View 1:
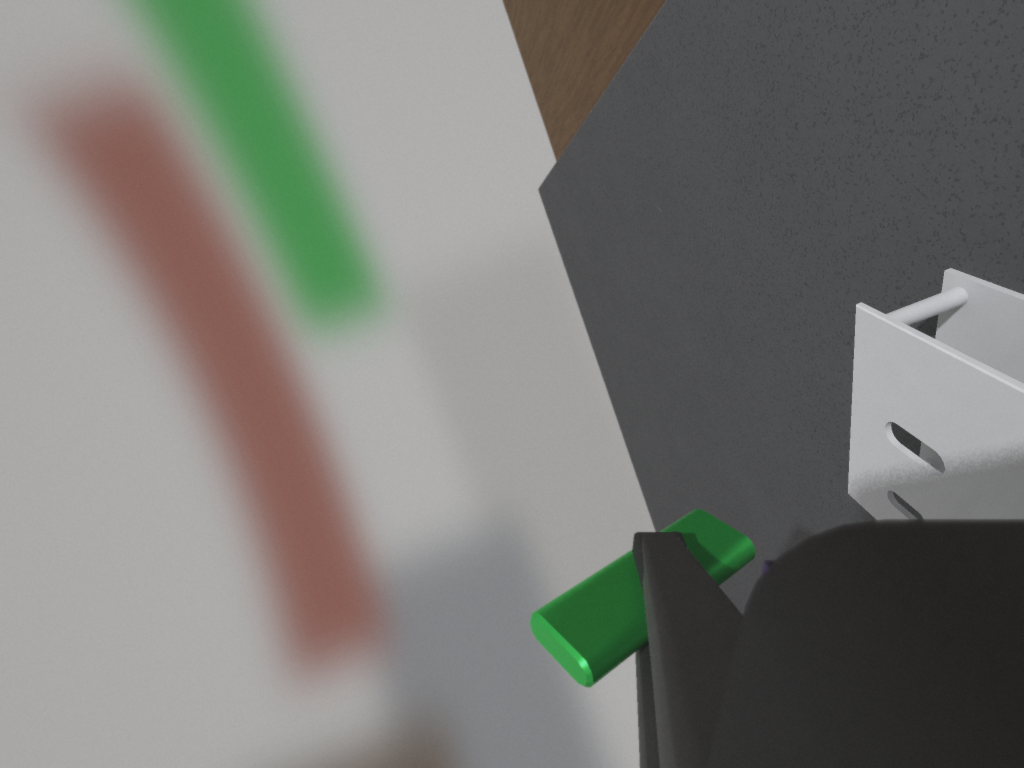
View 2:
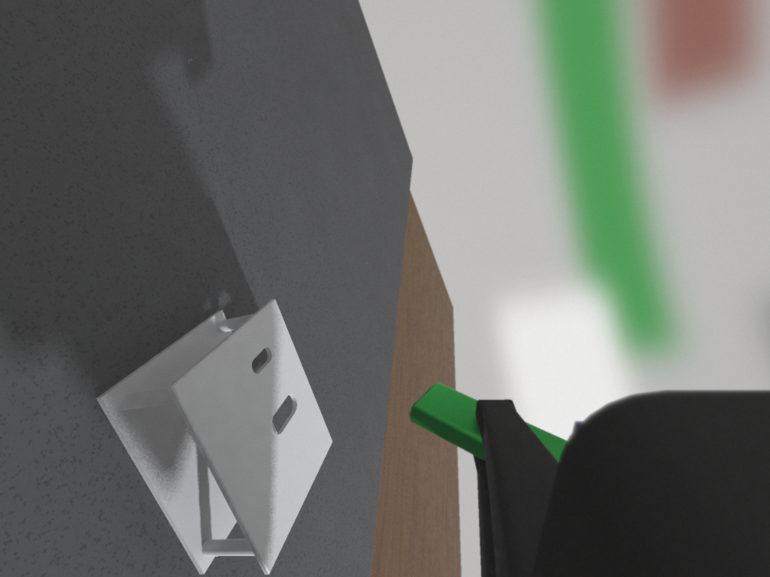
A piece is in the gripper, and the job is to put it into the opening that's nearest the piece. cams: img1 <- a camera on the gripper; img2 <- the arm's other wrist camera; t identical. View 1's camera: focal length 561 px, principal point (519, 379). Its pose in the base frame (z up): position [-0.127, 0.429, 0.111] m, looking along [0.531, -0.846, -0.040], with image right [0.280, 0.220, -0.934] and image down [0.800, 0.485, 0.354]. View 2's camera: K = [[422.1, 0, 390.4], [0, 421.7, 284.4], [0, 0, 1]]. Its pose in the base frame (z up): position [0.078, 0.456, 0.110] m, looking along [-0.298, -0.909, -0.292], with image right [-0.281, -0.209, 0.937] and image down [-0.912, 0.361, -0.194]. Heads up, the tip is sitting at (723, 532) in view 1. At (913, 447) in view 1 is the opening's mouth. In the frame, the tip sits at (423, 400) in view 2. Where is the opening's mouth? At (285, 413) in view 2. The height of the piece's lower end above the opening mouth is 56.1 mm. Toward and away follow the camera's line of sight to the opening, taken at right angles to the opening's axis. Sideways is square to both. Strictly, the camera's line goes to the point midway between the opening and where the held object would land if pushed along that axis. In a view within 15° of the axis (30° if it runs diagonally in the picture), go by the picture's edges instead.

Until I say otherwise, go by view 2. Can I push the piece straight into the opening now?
Not yet. Tilt the piece's tail end 29 deg up in the image and 12 deg away from the camera, pivoting on its tip. Shift the piece 1.4 mm up in the image and 2.3 mm away from the camera. Then push it straight in.
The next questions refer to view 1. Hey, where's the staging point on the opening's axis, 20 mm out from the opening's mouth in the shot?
(844, 475)
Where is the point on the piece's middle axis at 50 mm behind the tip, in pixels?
(581, 633)
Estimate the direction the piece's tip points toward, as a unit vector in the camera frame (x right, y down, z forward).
[0.79, -0.27, 0.55]
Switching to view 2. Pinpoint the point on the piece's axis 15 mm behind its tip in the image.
(462, 419)
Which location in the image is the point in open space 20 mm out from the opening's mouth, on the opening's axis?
(331, 407)
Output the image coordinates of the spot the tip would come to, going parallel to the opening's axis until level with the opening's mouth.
(282, 417)
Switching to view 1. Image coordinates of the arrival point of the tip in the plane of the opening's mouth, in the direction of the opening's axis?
(921, 454)
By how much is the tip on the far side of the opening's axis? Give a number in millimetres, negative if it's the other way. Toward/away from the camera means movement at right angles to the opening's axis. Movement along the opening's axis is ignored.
-1.5
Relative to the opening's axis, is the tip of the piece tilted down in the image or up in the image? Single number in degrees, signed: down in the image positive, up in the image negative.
-9
